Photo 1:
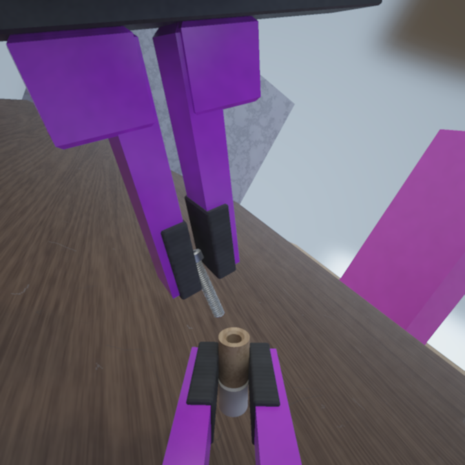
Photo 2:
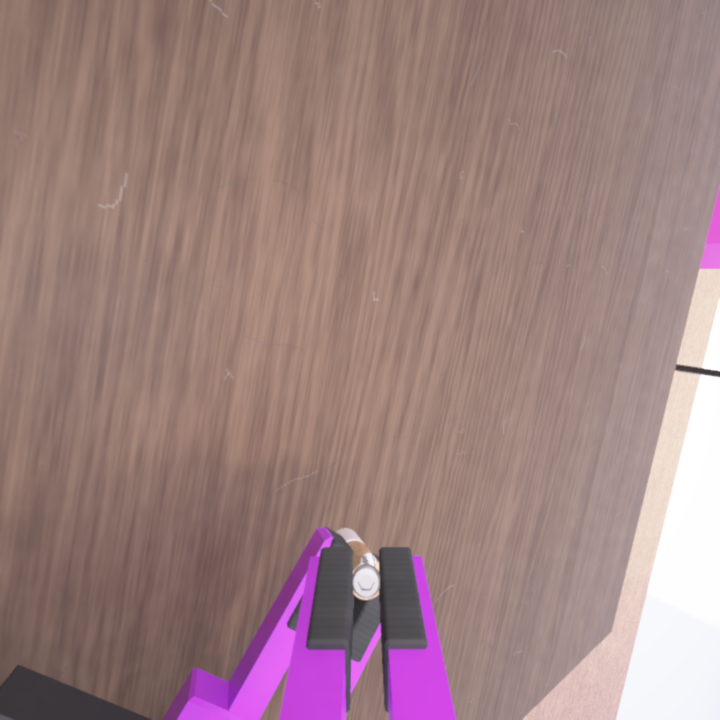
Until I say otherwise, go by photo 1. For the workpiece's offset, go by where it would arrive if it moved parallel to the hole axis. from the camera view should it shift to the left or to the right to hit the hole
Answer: to the right
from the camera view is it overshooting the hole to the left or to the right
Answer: to the left
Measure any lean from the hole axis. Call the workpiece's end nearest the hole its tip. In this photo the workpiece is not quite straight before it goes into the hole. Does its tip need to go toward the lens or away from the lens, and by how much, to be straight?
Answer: Away from the lens, 2°
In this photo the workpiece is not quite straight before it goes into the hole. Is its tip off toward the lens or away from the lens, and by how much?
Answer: Toward the lens, 2°
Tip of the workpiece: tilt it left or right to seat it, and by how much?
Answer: Left by 22°
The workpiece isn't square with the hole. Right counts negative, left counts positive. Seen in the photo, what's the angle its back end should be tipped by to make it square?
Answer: -22°
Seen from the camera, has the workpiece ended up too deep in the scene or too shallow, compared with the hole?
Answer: Too deep
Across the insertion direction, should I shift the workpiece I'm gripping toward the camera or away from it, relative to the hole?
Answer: I should shift it toward the camera.
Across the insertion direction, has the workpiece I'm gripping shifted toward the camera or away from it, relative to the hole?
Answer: It has shifted away from the camera.
